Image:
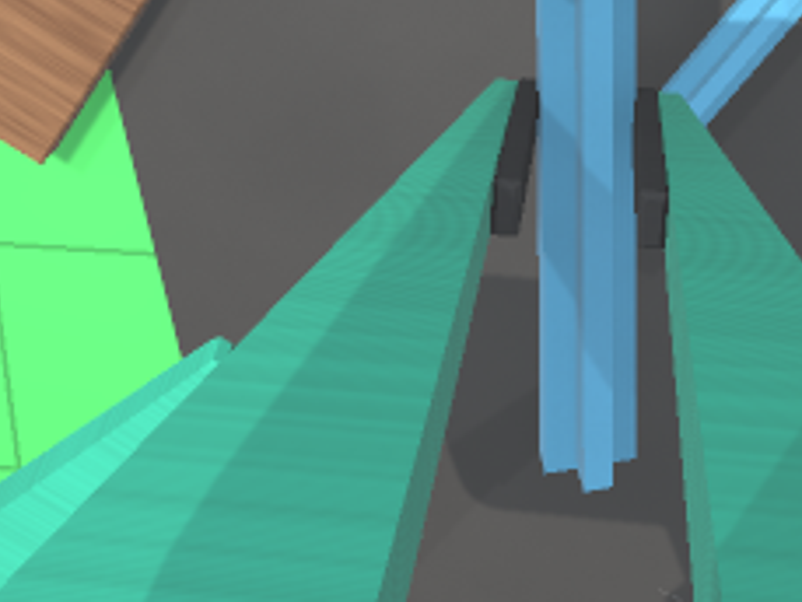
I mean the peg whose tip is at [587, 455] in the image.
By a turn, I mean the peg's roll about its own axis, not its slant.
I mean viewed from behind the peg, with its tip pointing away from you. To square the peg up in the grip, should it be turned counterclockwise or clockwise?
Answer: Clockwise
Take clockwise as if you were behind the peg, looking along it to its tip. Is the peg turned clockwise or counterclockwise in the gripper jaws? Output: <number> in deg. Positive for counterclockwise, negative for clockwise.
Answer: 15
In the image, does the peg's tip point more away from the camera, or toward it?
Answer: Away
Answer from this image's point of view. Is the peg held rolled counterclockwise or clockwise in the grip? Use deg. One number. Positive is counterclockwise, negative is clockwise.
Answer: 15
